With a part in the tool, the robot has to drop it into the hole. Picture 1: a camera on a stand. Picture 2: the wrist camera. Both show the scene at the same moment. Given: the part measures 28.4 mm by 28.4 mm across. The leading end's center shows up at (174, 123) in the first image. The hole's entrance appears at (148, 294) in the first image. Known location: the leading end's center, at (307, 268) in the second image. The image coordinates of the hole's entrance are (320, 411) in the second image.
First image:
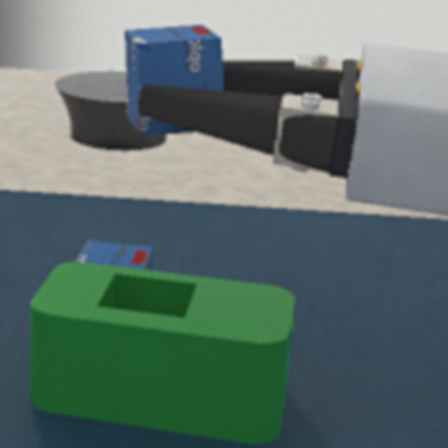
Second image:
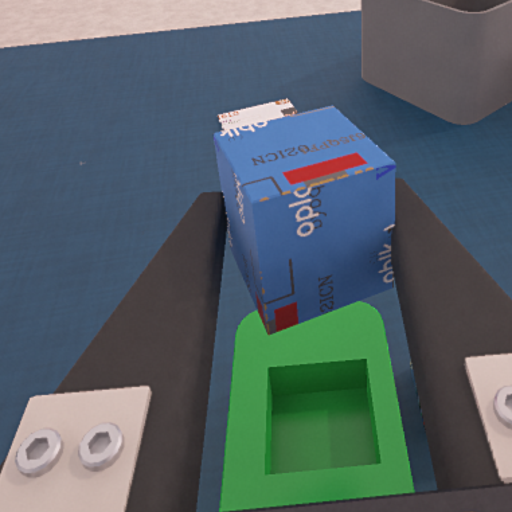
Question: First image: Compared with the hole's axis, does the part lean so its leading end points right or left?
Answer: Right
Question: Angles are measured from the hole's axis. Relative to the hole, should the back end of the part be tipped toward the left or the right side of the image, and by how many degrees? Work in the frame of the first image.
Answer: Toward the right side, 5 degrees
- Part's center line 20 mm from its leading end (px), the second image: (302, 195)
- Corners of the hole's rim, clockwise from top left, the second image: (267, 367), (366, 358), (381, 463), (264, 475)
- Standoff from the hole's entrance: 66.1 mm
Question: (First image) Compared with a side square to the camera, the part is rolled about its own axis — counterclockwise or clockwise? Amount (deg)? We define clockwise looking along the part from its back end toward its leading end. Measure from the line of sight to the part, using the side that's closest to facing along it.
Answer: 11° counterclockwise
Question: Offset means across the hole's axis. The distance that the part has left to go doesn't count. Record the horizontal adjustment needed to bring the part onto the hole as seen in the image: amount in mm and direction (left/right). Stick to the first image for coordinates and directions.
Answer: 5.8 mm left
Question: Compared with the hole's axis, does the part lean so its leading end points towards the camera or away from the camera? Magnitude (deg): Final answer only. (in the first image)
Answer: 1° towards
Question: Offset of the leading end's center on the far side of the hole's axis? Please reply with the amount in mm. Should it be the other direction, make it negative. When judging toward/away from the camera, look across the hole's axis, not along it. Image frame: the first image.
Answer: -1.0
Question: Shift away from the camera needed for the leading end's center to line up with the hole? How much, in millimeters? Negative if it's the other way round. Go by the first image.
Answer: +1.0
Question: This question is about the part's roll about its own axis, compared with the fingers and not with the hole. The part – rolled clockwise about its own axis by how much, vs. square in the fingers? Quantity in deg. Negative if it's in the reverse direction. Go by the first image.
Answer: -20
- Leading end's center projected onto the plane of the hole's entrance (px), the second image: (320, 431)
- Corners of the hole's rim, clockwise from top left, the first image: (114, 273), (197, 283), (184, 318), (96, 306)
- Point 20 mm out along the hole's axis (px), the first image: (151, 244)
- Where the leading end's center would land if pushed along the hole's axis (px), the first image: (163, 297)
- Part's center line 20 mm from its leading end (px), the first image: (172, 67)
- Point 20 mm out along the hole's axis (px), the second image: (316, 370)
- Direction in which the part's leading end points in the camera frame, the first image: [0.06, 0.96, 0.28]
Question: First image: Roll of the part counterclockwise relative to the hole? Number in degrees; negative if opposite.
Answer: +20
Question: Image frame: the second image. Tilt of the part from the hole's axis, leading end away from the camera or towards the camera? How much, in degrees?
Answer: 5° towards
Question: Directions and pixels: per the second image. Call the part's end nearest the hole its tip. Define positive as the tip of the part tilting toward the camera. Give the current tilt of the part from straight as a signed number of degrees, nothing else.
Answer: 5
